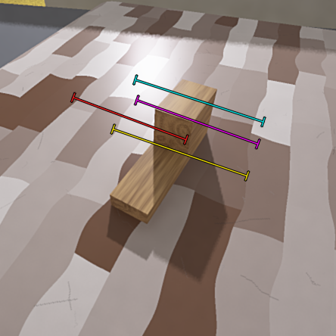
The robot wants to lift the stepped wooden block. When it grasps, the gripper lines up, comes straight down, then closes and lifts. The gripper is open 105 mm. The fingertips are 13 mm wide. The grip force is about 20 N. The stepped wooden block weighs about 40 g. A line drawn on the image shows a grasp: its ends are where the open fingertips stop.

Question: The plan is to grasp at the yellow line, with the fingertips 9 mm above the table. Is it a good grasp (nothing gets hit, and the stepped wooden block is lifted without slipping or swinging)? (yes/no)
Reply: yes
